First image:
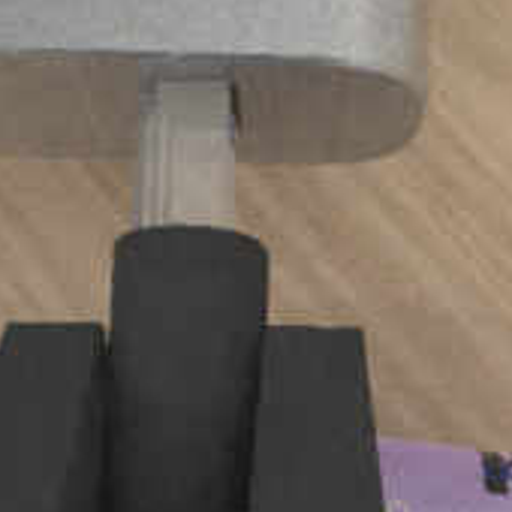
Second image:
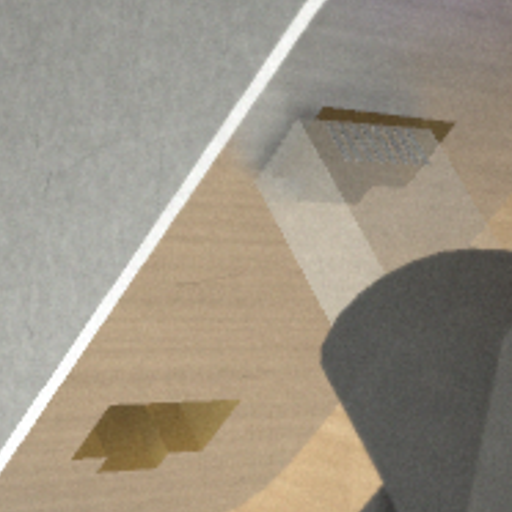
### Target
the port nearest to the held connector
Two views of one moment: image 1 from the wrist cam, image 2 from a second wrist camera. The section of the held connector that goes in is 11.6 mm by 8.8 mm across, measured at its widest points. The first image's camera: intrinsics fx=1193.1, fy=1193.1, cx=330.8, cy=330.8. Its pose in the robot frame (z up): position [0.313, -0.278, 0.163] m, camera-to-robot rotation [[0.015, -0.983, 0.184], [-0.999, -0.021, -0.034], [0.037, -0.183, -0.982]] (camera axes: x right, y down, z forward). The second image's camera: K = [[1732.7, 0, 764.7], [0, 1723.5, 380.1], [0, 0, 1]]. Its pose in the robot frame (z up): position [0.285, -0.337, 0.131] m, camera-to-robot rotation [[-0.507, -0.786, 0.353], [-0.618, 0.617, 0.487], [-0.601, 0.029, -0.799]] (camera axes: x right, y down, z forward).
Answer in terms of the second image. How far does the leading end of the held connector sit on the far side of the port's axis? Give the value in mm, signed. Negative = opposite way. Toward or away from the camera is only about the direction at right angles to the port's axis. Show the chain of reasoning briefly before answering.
The second image: tip at [343, 152], port at [366, 149]
The first image: tip at [198, 101], port at [204, 107]
Let g be the gap along the axis, d the offset away from the second image's camera, and s the offset to the right in the second image
s ≈ -1.6 mm
In the second image it looks -0.6 mm out along the axis: 0.83 g + 0.56 d = -0.6
In the first image it looks -0.6 mm across the axis (right is positive): -0.58 d + 0.82 s = -0.6
Solving: g = 0.1 mm, d = -1.2 mm
Final answer: -1.2
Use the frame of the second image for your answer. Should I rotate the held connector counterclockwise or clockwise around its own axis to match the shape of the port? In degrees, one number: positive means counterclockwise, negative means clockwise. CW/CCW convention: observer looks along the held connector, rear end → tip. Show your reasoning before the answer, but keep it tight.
Across its tip, its midline runs from [314, 193] to [372, 110]
Matched to the port, that would run from [313, 193] to [374, 110]
So it's rolled about 2° counterclockwise
Final answer: -2
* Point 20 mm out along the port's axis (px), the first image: [197, 300]
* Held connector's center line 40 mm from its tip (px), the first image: [183, 507]
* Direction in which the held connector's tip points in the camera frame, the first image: [0.01, -0.98, 0.19]
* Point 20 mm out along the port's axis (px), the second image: [491, 364]
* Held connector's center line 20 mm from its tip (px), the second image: [466, 370]
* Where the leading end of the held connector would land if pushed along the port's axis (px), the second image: [342, 151]
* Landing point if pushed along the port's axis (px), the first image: [198, 100]
